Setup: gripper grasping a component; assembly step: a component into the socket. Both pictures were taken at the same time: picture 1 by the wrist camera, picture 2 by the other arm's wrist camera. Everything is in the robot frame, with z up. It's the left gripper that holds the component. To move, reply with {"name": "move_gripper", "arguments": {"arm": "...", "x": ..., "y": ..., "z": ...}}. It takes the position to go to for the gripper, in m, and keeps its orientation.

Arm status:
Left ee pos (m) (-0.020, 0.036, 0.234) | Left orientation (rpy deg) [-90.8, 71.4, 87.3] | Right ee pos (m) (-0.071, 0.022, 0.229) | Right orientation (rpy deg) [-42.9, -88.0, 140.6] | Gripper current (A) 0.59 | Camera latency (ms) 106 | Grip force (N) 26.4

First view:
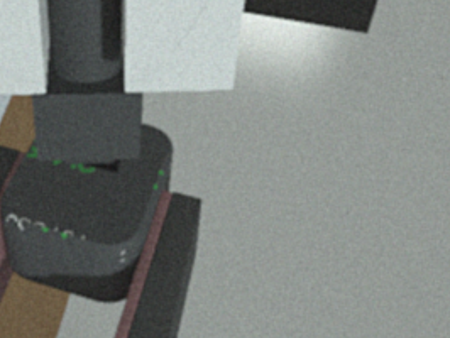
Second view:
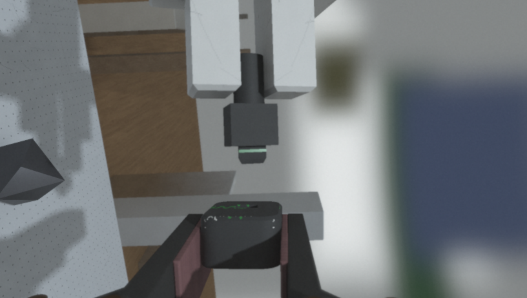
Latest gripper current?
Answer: 0.59 A
